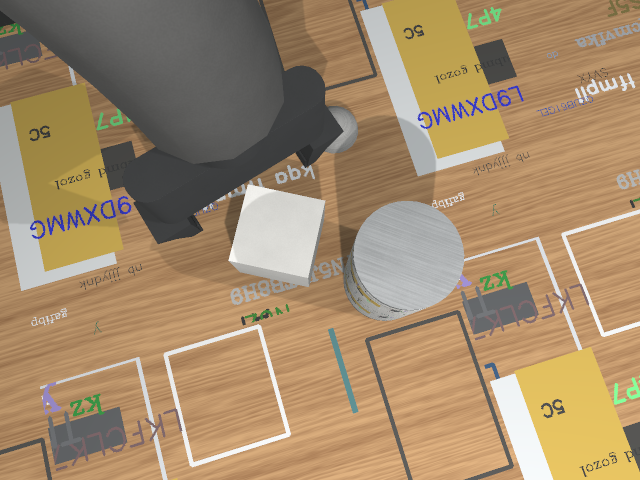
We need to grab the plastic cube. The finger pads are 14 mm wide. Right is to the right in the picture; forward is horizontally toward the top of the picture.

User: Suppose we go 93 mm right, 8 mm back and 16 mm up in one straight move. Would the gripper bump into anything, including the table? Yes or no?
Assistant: No
